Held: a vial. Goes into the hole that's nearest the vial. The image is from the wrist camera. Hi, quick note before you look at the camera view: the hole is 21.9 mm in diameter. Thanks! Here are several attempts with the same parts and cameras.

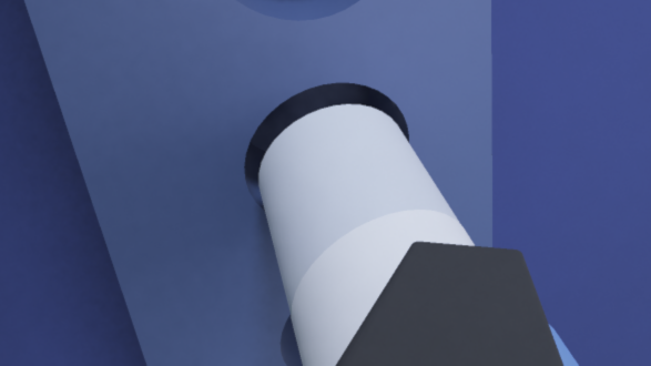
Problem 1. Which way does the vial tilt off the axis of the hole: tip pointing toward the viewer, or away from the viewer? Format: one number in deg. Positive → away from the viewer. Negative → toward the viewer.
-5
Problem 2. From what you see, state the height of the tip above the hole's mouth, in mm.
1.0

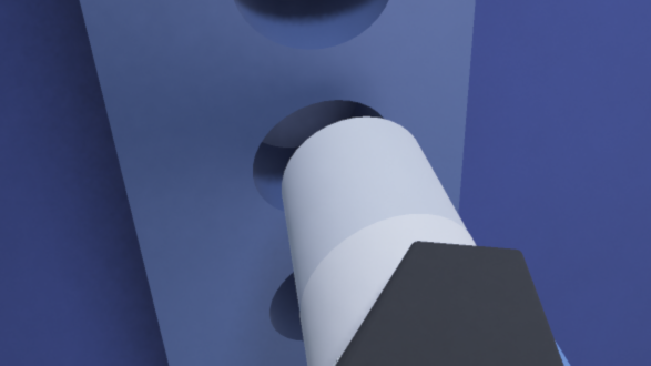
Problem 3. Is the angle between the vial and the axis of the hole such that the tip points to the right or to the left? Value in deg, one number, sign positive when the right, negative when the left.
+3
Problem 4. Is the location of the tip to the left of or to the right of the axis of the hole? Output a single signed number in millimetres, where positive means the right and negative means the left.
+2.7
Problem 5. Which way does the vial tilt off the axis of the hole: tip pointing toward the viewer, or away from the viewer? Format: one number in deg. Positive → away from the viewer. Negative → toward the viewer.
+5
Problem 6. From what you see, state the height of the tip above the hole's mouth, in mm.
12.6
